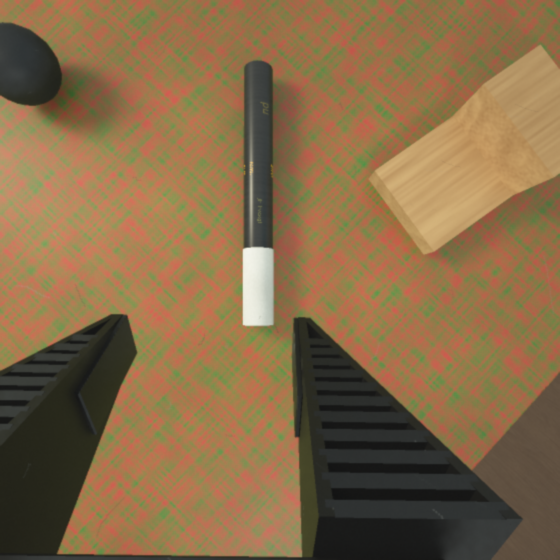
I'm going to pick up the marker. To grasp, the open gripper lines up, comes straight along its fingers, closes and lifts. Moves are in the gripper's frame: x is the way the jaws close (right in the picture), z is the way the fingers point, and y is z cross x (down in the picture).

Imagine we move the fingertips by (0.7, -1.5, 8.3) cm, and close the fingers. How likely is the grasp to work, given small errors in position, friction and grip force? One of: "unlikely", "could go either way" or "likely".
unlikely

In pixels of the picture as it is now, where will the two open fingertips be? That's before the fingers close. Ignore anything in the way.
(199, 202) and (302, 204)
